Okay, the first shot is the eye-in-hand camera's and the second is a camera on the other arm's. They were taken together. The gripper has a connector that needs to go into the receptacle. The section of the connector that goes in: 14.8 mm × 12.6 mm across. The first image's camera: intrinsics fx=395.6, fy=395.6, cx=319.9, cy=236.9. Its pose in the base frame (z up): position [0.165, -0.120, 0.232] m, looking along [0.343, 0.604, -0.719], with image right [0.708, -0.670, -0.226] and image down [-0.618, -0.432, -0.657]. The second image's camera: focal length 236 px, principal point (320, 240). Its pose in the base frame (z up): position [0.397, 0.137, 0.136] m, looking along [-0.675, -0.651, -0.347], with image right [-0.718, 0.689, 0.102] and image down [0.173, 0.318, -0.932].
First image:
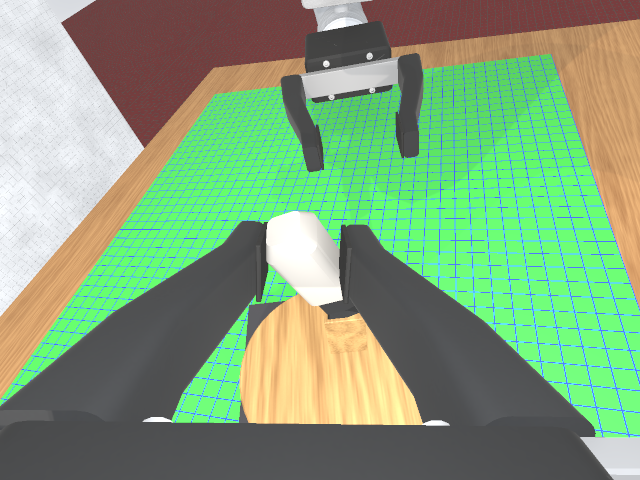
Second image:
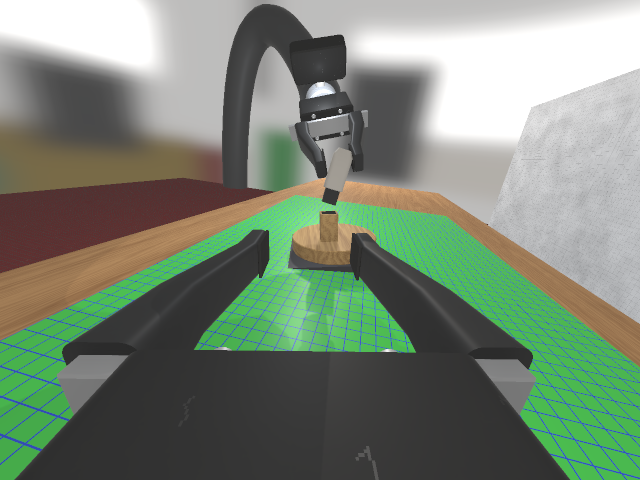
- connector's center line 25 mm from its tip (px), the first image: (319, 271)
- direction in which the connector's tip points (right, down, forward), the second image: [-0.28, 0.93, 0.24]
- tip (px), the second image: (328, 203)
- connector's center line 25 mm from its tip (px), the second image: (335, 179)
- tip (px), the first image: (342, 298)
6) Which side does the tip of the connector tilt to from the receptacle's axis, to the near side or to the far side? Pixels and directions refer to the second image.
near side
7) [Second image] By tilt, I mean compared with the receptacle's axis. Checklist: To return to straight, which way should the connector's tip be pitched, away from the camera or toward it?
The tip should be pitched 7° away from the camera.
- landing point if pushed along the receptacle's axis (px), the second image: (328, 212)
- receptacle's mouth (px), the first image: (343, 305)
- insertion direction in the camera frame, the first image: [0.12, 0.67, 0.73]
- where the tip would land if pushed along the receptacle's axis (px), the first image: (344, 310)
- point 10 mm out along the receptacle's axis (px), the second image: (328, 203)
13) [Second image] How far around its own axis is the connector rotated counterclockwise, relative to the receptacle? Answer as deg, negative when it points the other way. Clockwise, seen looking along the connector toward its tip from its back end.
-2
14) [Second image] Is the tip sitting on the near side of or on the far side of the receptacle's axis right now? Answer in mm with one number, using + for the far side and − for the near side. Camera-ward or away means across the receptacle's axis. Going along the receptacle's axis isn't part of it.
+2.5
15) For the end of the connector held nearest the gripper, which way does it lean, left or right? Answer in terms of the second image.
right
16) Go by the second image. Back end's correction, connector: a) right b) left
b
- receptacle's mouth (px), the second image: (328, 212)
